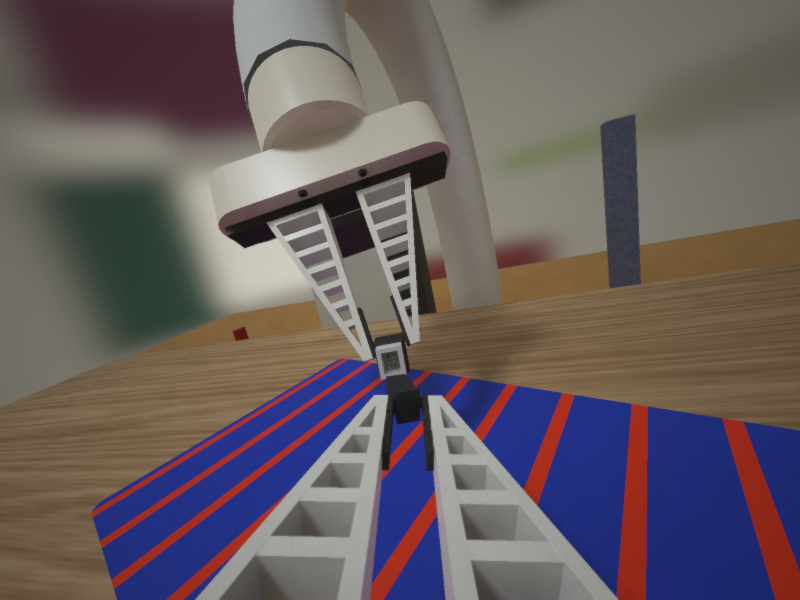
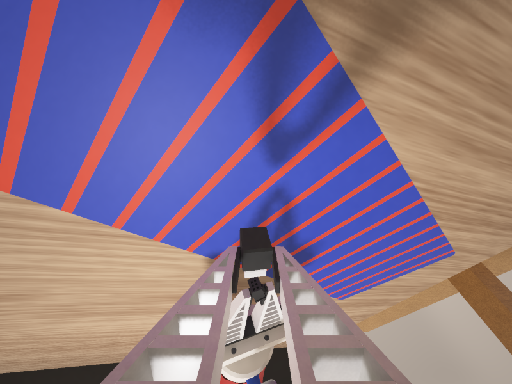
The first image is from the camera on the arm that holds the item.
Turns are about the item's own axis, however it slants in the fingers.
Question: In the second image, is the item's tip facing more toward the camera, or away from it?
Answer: toward
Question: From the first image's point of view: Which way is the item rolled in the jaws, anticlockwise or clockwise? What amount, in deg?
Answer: anticlockwise, 0.6 deg
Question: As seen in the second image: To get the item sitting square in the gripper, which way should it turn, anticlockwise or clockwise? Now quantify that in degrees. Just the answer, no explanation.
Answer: anticlockwise, 0.6 deg
